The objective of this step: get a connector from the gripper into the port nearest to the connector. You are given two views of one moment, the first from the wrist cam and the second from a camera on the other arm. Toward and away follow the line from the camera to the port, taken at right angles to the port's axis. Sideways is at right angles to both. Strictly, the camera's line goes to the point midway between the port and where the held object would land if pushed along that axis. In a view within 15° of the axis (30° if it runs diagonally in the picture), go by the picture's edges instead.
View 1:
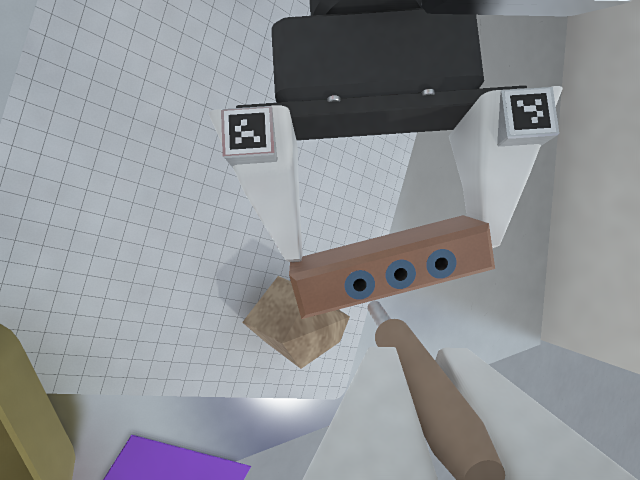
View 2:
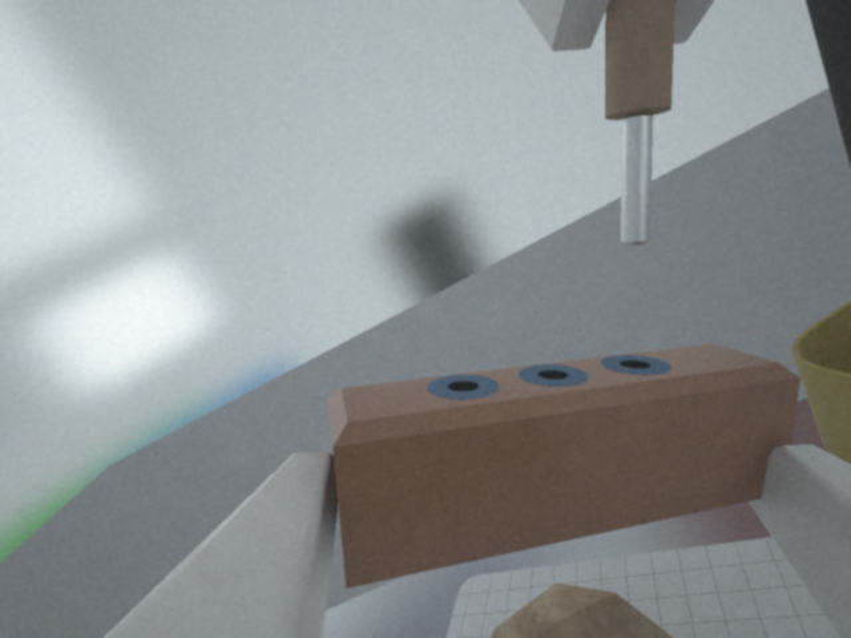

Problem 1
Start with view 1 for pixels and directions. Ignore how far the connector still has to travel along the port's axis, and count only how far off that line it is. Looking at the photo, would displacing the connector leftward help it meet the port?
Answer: Yes

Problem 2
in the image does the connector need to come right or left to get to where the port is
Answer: left

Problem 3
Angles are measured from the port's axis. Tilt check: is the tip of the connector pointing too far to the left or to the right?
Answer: left

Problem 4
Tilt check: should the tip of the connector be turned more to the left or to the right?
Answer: right
